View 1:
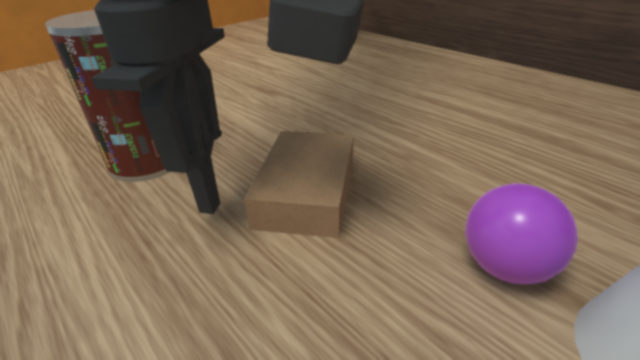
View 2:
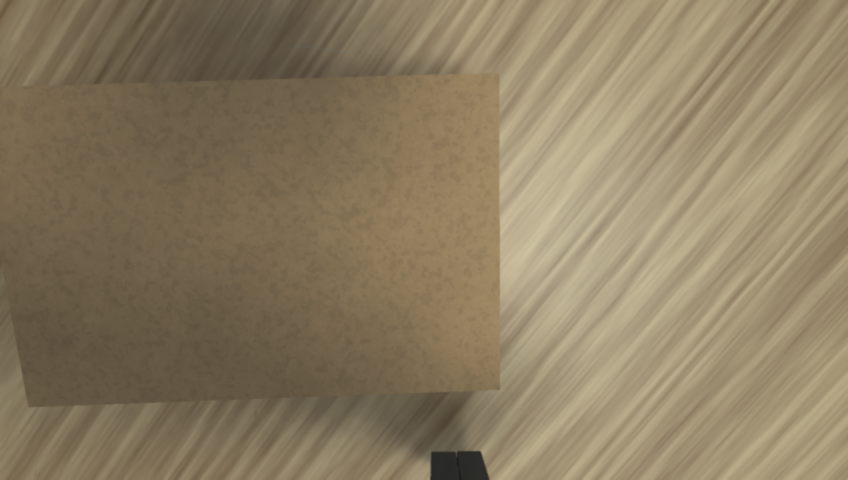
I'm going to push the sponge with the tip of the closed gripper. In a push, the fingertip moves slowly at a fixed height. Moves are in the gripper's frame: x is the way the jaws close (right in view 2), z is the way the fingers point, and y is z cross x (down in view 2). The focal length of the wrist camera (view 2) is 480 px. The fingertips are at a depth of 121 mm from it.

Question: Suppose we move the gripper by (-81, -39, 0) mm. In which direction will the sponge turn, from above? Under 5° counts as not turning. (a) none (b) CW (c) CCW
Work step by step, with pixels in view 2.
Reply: The push goes from (455, 470) to (114, 327).
In view 2, it goes mostly left.
The center of mass is at (272, 237). Projected to the push's height, it's at (277, 234).
The push's line passes below the center of mass.
Pushing left, below the center of mass, turns it clockwise.
Answer: b
